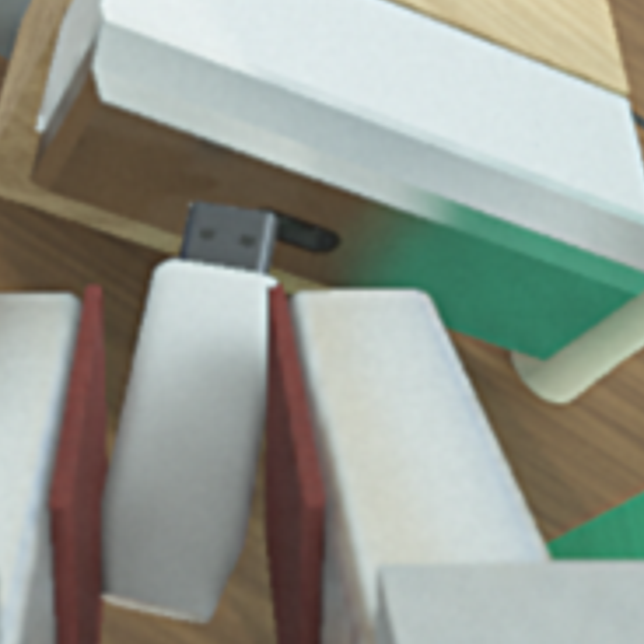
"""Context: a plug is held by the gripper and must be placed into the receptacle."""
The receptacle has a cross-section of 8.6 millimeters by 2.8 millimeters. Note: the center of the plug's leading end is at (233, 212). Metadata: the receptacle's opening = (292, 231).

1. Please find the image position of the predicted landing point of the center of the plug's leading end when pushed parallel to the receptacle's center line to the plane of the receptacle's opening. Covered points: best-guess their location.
(236, 176)

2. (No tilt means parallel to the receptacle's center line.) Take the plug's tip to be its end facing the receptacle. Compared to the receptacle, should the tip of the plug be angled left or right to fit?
Left.

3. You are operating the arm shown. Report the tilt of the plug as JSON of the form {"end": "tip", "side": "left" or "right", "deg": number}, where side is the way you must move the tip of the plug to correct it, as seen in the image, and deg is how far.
{"end": "tip", "side": "left", "deg": 6}

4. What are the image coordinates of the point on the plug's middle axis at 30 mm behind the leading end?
(167, 549)

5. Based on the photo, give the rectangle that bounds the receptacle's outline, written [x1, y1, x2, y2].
[252, 213, 332, 248]

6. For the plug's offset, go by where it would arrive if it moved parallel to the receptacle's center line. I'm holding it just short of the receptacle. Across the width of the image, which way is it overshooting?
To the left.

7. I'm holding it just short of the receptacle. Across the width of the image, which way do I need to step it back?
To the right.

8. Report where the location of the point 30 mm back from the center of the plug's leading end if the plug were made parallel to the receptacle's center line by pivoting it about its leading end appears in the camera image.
(207, 535)

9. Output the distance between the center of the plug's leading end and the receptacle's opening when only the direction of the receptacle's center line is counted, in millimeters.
4 mm

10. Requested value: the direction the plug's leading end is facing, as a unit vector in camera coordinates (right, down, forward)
[0.20, -0.80, 0.57]

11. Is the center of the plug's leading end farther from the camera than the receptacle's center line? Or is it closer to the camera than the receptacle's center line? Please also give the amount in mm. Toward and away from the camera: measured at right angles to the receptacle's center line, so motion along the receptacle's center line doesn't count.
Closer, 8 mm

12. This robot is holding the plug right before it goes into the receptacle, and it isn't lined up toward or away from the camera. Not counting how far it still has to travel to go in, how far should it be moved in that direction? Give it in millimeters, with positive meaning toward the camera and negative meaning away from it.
-8 mm

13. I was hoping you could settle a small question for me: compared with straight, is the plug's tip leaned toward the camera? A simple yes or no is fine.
Yes

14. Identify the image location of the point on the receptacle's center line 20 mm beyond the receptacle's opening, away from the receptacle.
(286, 416)

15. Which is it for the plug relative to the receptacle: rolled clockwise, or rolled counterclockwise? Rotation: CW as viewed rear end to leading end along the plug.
Counterclockwise

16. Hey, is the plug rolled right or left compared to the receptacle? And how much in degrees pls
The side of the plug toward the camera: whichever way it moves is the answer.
Left, 25 degrees

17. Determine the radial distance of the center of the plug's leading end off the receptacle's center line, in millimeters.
10 mm
